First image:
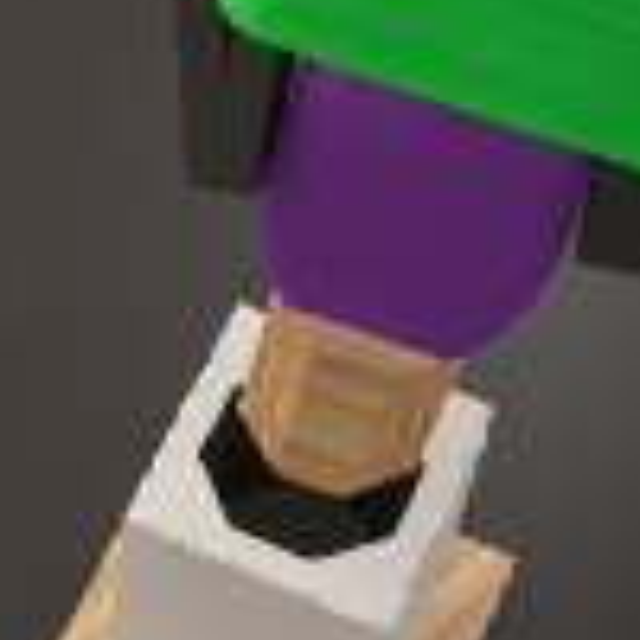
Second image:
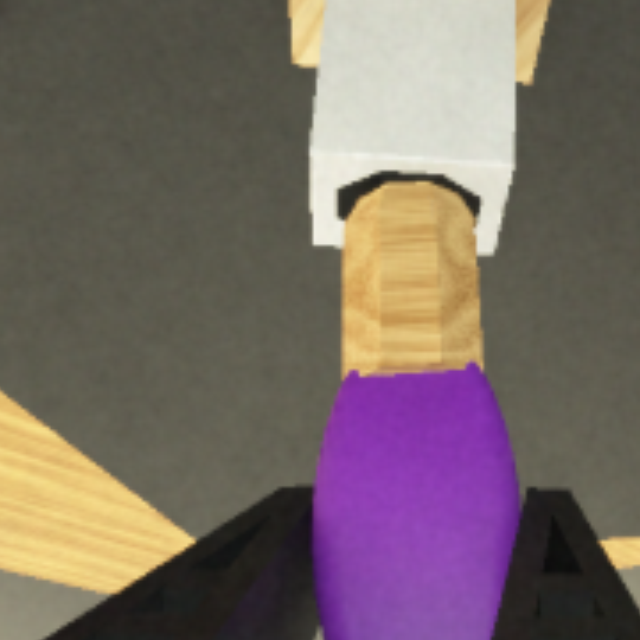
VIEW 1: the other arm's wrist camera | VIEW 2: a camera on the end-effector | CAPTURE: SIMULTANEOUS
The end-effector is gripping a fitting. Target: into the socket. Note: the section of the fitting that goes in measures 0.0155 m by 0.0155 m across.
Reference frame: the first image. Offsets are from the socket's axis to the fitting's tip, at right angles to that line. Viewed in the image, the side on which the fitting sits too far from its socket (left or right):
Right
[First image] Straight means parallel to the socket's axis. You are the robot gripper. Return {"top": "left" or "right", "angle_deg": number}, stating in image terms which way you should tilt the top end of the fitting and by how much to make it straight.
{"top": "left", "angle_deg": 4}
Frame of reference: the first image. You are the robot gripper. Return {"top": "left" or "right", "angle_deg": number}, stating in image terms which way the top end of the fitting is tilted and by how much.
{"top": "right", "angle_deg": 4}
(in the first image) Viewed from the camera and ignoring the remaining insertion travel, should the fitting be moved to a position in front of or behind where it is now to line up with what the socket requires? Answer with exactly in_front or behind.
in_front
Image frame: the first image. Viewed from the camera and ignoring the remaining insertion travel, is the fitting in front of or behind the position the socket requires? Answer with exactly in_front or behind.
behind
